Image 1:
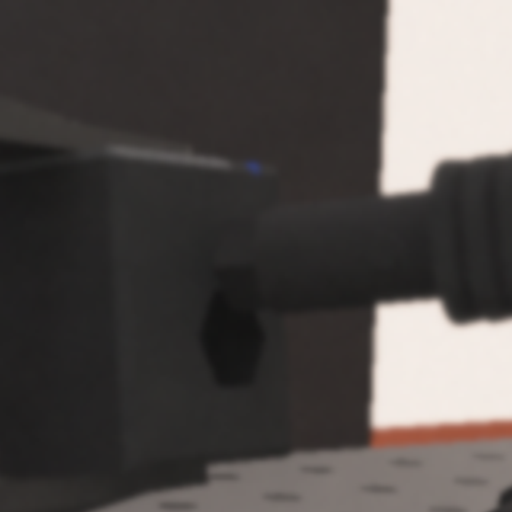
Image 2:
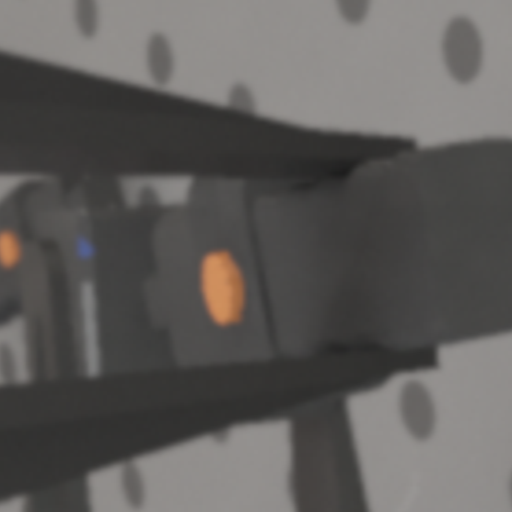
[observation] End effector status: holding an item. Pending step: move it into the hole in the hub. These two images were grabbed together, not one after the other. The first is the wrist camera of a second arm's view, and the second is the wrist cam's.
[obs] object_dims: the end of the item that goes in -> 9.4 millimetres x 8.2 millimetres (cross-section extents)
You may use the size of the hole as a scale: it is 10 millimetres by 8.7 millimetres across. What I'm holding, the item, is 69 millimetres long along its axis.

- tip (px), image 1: [240, 264]
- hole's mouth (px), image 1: [232, 338]
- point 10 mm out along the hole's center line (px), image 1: [324, 331]
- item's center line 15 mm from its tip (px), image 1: [390, 249]
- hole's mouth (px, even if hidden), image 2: [237, 288]
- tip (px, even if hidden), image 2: [183, 297]
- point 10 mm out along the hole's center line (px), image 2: [273, 290]
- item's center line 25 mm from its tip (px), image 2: [271, 279]
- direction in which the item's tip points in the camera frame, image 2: [-0.45, 0.05, 0.89]
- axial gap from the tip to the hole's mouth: 1.5 mm
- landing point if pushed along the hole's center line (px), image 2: [178, 297]
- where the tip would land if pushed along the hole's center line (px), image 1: [226, 266]
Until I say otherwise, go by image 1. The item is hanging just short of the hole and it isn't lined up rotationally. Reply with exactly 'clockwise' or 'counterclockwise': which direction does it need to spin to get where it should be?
clockwise
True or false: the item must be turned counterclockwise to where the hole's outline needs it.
False
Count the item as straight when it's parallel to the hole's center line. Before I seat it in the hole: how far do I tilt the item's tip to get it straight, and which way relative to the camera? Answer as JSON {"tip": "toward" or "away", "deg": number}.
{"tip": "away", "deg": 5}
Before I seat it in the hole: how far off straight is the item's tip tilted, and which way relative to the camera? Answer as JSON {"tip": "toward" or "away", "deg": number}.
{"tip": "toward", "deg": 5}
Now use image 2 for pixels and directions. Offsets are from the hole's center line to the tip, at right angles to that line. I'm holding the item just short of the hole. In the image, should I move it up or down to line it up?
up
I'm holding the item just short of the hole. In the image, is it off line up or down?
down
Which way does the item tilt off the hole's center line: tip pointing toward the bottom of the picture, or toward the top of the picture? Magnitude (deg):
down, 5°
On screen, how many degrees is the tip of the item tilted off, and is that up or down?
5°, down
